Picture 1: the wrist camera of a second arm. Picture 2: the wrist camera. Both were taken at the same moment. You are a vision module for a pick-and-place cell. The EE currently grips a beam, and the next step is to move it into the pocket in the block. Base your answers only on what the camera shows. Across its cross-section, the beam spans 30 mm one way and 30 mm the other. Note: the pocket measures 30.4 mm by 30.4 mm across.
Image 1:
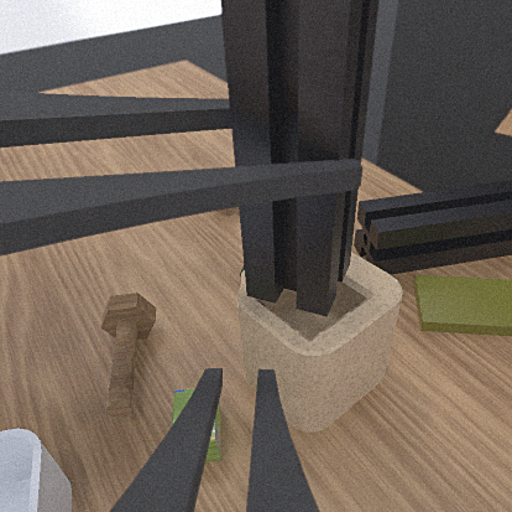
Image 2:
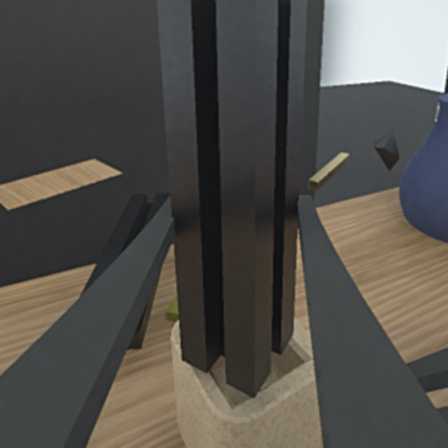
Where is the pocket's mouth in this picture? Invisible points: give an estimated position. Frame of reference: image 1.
(309, 293)
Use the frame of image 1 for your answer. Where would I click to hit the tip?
(300, 279)
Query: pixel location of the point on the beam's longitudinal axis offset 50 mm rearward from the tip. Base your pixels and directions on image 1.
(302, 152)
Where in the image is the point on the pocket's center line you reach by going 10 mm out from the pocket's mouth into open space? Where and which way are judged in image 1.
(310, 272)
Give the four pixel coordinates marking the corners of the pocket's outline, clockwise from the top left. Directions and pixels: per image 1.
(252, 291), (310, 257), (368, 294), (309, 336)
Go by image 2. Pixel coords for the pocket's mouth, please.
(248, 348)
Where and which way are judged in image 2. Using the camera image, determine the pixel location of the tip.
(239, 346)
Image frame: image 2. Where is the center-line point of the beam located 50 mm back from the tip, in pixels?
(238, 227)
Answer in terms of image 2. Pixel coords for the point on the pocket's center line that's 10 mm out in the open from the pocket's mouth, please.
(248, 327)
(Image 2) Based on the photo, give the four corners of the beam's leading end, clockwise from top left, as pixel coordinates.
(228, 306), (293, 334), (254, 398), (181, 360)
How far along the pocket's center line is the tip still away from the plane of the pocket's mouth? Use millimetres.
4.3 mm
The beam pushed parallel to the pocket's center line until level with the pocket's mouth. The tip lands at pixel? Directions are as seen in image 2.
(239, 356)
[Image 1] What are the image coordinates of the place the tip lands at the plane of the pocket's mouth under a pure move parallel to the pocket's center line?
(300, 288)
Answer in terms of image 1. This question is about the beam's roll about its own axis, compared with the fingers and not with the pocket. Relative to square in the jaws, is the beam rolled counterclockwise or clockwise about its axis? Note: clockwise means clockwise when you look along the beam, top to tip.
Clockwise
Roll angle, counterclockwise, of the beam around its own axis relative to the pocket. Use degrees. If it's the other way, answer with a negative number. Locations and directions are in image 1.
26.8
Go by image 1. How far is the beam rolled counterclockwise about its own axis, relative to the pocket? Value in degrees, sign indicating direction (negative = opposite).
26.8
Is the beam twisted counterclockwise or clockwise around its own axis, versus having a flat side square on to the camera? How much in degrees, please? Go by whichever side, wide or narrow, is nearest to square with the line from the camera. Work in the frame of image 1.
Clockwise, 18.9°
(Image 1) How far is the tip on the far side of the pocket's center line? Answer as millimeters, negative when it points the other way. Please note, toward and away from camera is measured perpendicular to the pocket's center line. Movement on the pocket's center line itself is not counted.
2.5
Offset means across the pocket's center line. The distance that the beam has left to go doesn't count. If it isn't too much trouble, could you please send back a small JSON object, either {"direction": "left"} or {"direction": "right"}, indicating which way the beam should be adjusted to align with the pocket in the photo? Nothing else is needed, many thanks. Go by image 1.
{"direction": "right"}
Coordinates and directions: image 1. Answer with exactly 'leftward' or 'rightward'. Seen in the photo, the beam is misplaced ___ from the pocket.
leftward
